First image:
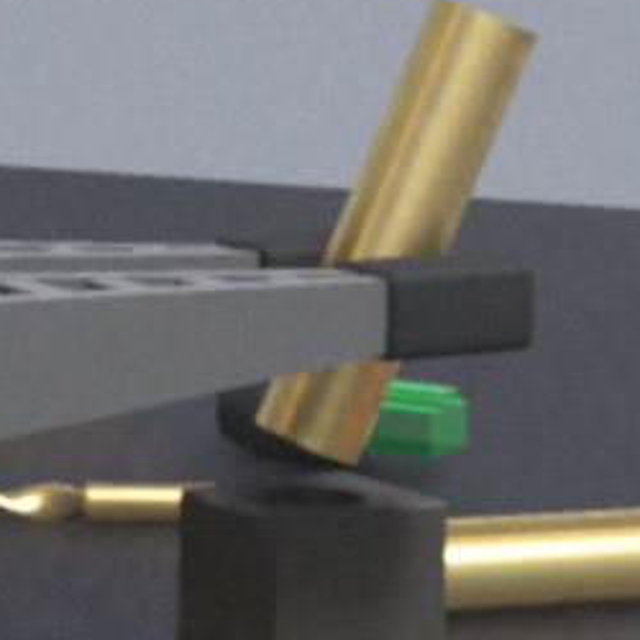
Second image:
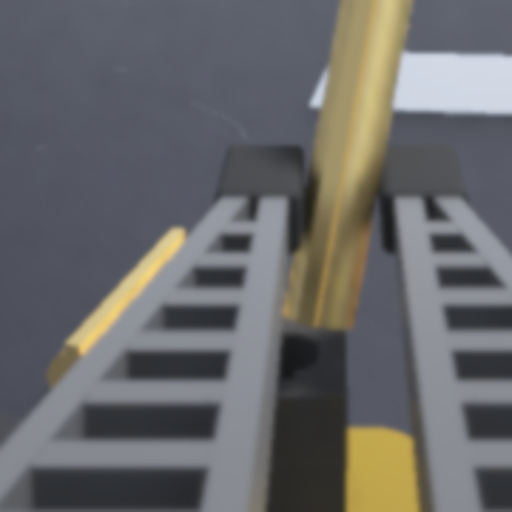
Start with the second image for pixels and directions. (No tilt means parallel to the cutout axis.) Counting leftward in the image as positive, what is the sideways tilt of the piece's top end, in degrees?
-11.2°
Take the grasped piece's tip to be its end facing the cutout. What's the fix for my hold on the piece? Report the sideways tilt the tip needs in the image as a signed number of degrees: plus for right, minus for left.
11.2°
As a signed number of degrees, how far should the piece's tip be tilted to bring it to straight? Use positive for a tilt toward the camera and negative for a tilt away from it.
-18.5°
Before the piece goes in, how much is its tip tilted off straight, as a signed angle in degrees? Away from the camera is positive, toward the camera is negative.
-18.5°
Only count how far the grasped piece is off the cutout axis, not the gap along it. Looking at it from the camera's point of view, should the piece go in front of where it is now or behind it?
behind
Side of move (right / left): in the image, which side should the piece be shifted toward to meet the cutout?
Left
